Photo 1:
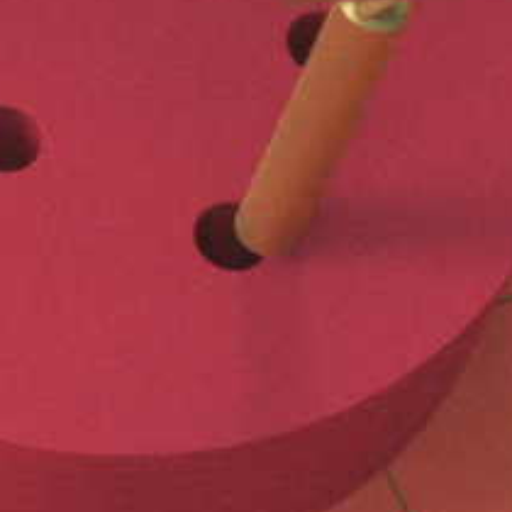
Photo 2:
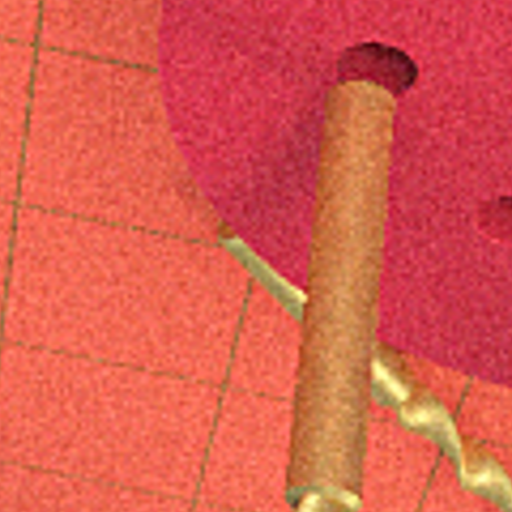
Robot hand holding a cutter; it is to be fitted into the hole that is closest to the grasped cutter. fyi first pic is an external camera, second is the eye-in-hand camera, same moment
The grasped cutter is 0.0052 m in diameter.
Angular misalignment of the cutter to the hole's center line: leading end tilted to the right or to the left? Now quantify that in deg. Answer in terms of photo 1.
4° left
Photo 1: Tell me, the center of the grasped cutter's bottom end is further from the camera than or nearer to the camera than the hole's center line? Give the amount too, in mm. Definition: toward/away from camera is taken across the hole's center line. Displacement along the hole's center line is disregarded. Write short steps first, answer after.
Photo 1: leading end at [265, 232], hole at [233, 235]
Photo 2: leading end at [360, 94], hole at [377, 71]
Let g be the gap along the axis, d the offset away from photo 1's camera, and s the offset to the right in photo 1
s ≈ 2.3 mm
In photo 1 it looks 1.0 mm out along the axis: 0.47 g + 0.88 d - 0.01 s = 1.0
In photo 2 it looks 1.8 mm out along the axis: 0.76 g + 0.46 d + 0.45 s = 1.8
Solving: g = 0.4 mm, d = 0.9 mm
Answer: 0.9 mm further
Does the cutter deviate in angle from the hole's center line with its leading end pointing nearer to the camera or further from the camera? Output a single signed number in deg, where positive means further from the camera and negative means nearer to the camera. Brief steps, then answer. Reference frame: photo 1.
If it were straight, the cutter would be seen about 28° from end-on
It's seen about 35° from end-on
Its tail end leans 35 - 28 = 7° further from the camera, so its leading end points nearer to the camera
Answer: -7
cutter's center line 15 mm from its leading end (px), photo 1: [314, 127]
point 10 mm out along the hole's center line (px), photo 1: [251, 177]
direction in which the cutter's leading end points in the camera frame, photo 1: [-0.12, 0.54, 0.83]
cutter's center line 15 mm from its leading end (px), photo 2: [343, 276]
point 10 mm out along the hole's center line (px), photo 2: [363, 179]
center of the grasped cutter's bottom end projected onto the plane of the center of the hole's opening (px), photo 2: [361, 89]
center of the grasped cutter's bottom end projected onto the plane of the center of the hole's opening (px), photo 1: [264, 234]
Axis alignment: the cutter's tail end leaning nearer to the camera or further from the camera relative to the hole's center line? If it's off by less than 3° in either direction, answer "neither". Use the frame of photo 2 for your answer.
further
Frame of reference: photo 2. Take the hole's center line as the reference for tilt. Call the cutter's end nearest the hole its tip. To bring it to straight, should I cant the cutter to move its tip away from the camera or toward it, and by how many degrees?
Tip away from the camera, 8°
